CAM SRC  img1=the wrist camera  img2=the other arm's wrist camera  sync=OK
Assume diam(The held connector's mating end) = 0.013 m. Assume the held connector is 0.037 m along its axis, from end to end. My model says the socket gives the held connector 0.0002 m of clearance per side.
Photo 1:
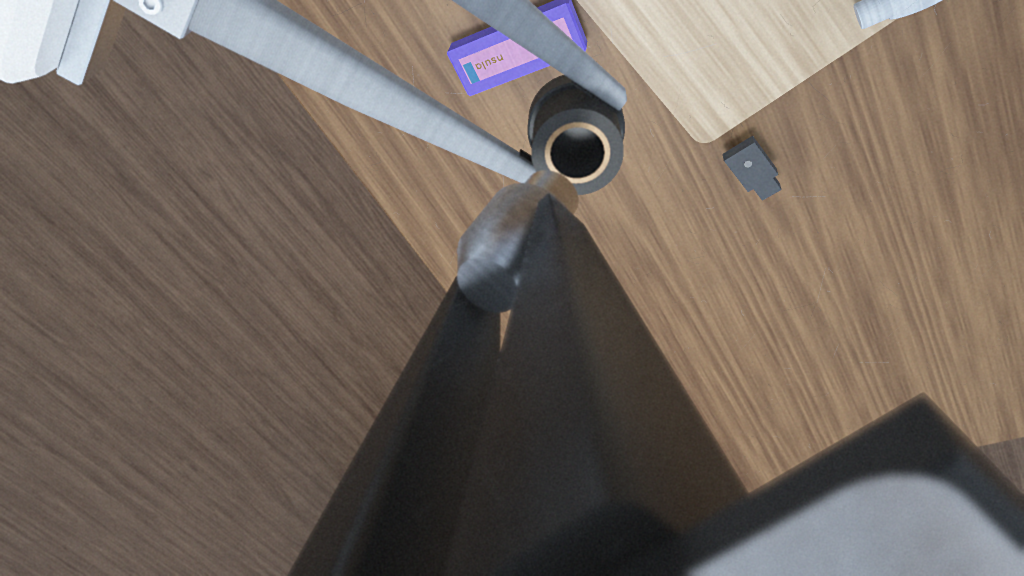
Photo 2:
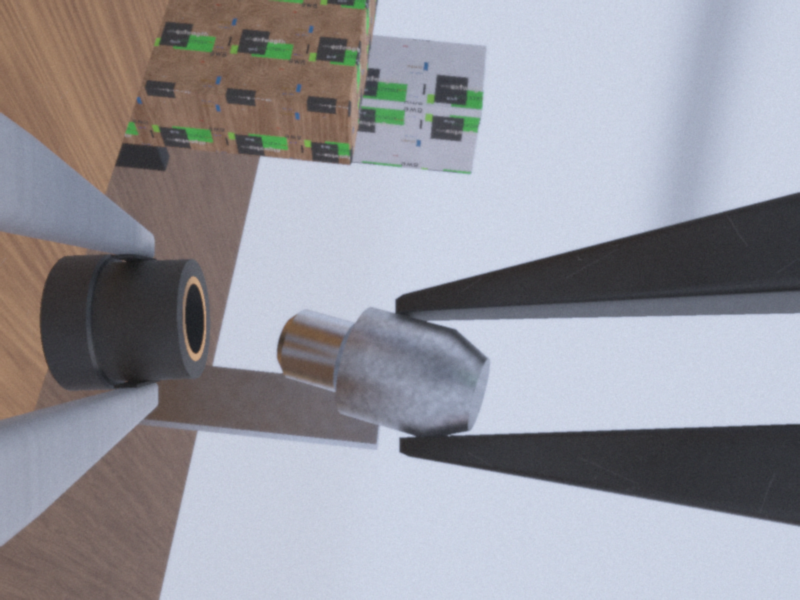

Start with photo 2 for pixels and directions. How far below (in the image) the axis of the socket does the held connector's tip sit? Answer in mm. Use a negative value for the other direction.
4.7
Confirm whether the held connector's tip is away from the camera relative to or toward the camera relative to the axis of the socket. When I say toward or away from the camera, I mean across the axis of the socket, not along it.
toward
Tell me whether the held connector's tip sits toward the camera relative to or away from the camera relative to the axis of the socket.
toward
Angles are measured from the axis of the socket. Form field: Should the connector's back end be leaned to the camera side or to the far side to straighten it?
The back end should be leaned 13° to the far side.
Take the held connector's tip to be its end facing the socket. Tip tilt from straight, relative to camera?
13° away from the camera.
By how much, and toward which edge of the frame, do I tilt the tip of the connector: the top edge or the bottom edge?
16° toward the bottom edge
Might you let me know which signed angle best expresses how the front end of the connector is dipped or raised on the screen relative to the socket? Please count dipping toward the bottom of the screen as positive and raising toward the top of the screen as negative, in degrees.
-16°
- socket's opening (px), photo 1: (577, 153)
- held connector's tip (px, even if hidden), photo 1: (554, 191)
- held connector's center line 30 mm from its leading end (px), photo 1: (501, 266)
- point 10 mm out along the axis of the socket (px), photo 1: (578, 170)
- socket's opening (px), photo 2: (194, 318)
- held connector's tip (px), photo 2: (287, 340)
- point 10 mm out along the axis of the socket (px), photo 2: (247, 316)
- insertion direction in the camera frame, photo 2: [-1.00, 0.04, 0.03]
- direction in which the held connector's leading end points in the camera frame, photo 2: [-0.94, -0.24, 0.26]
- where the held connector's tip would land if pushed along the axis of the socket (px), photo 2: (190, 344)
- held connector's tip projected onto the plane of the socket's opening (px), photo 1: (554, 160)
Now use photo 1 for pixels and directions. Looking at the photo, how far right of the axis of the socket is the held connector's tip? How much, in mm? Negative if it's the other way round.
-5.7
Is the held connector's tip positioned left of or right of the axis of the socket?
left
